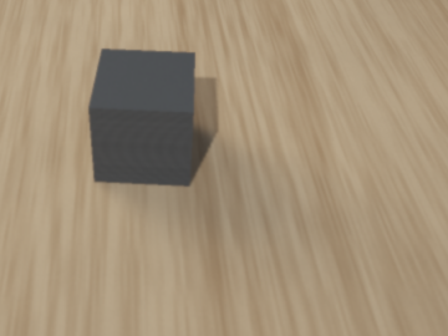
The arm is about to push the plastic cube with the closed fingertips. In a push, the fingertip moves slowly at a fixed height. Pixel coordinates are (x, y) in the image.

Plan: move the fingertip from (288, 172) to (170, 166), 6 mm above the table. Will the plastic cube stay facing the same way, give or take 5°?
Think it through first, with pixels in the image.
In the image, it goes mostly left.
The center of mass is at (145, 116). Projected to the push's height, it's at (145, 136).
The push's line passes below the center of mass.
Pushing left, below the center of mass, turns it clockwise.
Answer: No.
